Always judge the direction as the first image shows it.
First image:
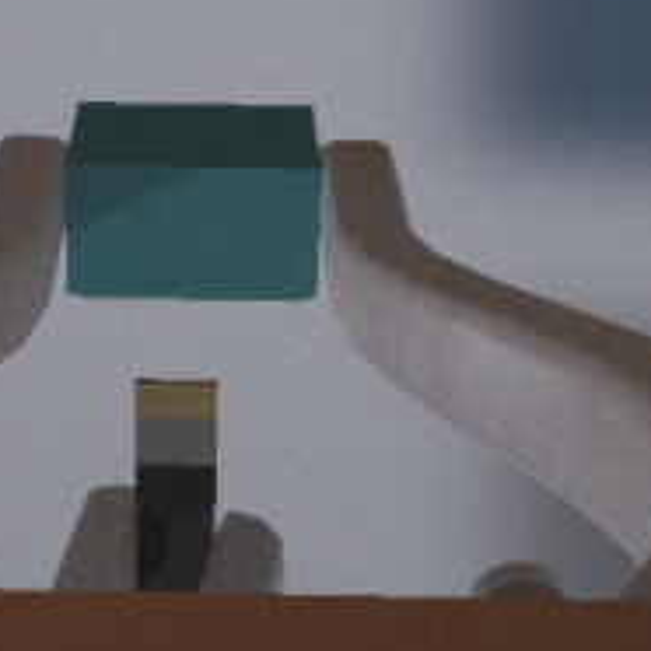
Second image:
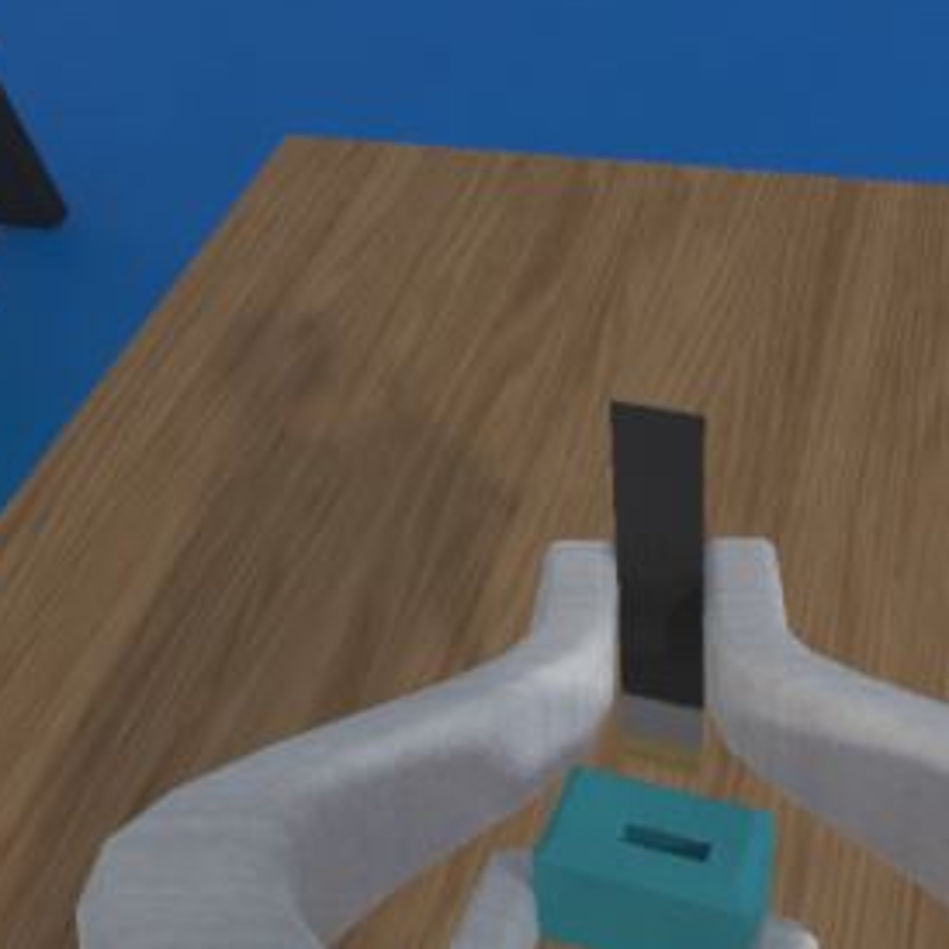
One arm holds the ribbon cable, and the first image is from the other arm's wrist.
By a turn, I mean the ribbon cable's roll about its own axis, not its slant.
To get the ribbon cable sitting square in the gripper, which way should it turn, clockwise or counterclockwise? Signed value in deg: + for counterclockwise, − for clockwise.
-16
